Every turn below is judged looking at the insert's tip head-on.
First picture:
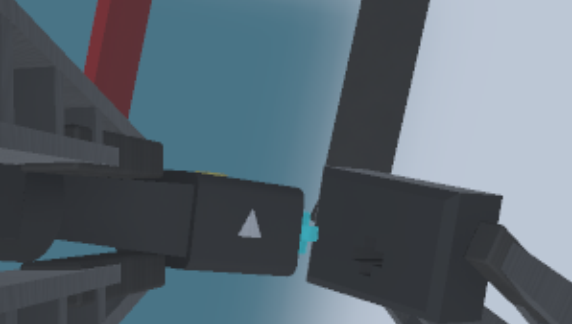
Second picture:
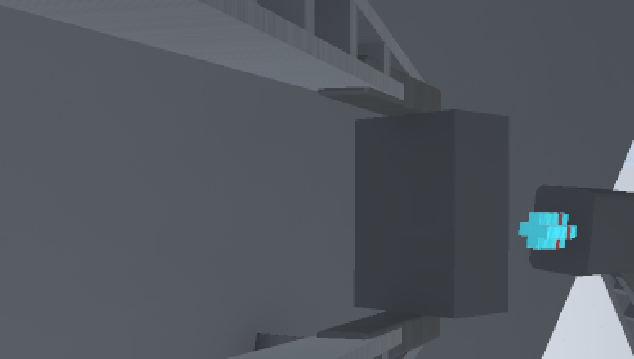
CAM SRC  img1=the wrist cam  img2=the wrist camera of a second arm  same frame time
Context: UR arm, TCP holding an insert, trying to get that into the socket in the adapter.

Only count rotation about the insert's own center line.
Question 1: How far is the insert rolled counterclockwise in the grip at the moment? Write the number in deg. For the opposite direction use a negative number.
5
